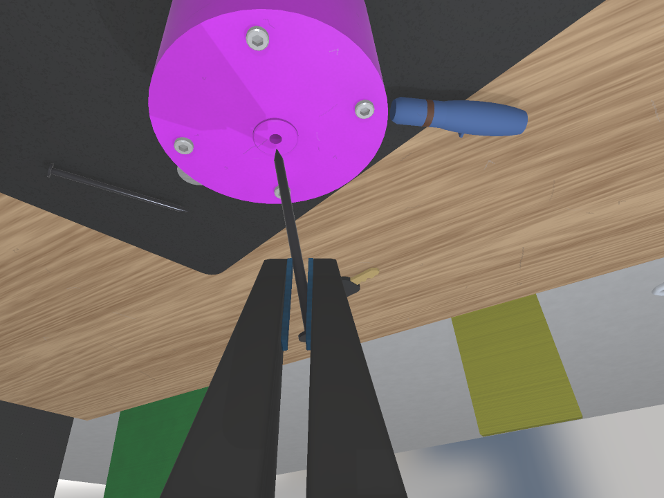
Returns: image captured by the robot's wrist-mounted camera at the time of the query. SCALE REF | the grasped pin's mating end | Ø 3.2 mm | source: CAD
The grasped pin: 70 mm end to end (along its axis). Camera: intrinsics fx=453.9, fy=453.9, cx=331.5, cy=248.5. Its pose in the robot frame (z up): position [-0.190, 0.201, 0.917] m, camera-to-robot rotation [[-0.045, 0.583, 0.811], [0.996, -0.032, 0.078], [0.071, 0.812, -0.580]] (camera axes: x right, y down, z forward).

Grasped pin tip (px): (276,149)
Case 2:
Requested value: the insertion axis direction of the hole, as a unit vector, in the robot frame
[0.00, 0.00, -1.00]
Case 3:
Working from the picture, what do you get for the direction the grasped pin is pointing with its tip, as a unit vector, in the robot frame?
[-0.07, -0.13, -0.99]
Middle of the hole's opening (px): (275,139)
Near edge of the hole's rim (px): (275,134)
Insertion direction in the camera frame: [-0.07, -0.81, 0.58]
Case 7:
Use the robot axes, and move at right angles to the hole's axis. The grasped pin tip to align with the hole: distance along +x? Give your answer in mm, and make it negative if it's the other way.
-3.8
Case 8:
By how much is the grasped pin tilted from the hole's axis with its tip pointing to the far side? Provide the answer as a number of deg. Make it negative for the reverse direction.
-4
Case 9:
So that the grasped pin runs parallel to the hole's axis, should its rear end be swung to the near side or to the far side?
Near side
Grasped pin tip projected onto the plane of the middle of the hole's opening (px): (276,147)
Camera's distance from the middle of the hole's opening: 16.1 cm
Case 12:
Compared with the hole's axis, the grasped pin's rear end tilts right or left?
Right
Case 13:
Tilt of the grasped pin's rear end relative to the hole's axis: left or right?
Right
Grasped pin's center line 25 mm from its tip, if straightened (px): (276,203)
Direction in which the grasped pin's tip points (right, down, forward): [-0.20, -0.84, 0.50]
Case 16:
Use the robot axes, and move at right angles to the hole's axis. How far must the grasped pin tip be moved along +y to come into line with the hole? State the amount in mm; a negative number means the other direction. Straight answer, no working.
-0.2
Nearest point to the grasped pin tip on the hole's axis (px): (275,141)
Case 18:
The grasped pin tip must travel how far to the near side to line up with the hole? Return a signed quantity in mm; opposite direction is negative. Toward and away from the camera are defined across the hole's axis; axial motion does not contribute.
3.8
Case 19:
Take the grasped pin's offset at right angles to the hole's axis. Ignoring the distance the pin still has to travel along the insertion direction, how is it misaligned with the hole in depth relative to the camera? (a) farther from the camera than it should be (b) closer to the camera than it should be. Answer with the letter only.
a
